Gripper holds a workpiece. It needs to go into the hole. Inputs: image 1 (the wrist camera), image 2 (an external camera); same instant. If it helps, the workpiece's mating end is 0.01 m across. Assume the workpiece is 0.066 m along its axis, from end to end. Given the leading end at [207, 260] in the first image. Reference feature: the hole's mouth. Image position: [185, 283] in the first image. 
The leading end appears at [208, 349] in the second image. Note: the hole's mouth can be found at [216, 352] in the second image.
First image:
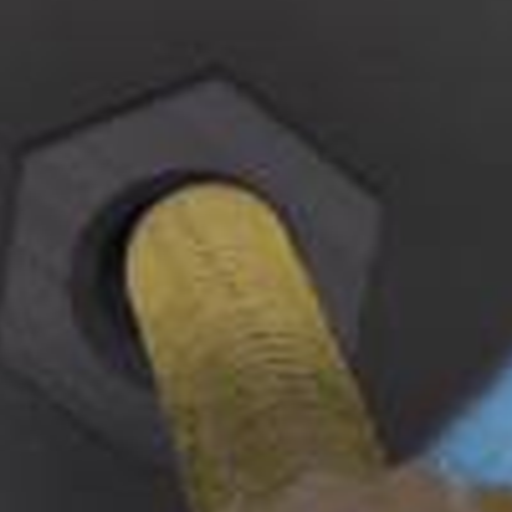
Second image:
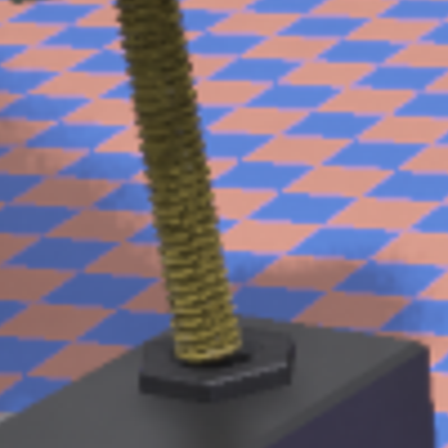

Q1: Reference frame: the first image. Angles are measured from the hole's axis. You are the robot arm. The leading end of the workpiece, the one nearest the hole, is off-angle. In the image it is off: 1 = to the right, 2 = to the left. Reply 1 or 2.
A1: 2
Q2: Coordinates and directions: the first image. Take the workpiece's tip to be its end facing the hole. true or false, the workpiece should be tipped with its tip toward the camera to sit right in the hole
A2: false
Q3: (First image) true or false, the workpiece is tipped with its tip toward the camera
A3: true
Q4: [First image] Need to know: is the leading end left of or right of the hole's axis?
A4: right
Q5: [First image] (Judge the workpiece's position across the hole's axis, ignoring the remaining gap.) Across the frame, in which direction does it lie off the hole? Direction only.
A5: right
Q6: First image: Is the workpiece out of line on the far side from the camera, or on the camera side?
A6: On the camera side, 1.5 mm.
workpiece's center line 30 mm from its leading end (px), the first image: [281, 466]
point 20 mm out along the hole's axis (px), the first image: [207, 395]
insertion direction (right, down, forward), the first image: [0.07, -0.41, 0.91]
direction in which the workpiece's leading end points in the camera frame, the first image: [0.01, -0.46, 0.89]
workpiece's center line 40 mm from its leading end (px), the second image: [161, 80]
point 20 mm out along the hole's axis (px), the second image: [201, 221]
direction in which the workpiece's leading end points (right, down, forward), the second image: [0.13, 0.89, 0.43]
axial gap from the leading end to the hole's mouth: 0.0011 m
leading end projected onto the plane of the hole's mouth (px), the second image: [208, 357]
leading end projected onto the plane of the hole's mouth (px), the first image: [206, 255]
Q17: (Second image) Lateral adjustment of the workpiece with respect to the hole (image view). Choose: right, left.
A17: Right
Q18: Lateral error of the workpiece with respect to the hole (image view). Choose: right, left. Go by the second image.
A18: Left
